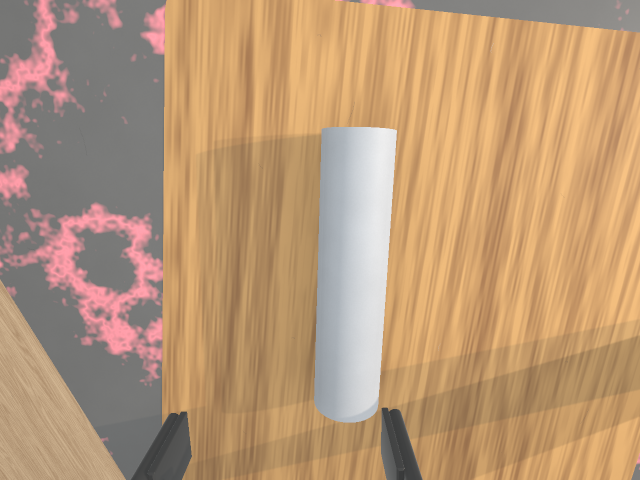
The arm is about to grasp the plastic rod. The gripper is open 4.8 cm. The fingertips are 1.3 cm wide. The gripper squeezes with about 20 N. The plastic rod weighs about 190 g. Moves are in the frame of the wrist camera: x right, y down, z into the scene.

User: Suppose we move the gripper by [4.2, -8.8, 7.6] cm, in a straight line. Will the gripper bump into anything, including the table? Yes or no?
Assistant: No

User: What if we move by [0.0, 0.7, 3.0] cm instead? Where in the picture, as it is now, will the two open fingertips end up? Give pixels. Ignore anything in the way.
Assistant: [221, 408] and [366, 406]

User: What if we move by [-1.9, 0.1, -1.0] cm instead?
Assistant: [90, 460] and [305, 456]

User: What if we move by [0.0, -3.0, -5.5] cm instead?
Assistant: [7, 417] and [467, 408]

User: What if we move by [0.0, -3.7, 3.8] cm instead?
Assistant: [227, 274] and [363, 271]

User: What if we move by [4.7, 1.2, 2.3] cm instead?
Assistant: [366, 434] and [519, 431]

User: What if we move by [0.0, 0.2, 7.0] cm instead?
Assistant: [245, 355] and [354, 353]

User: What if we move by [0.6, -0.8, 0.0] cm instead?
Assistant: [212, 403] and [403, 399]
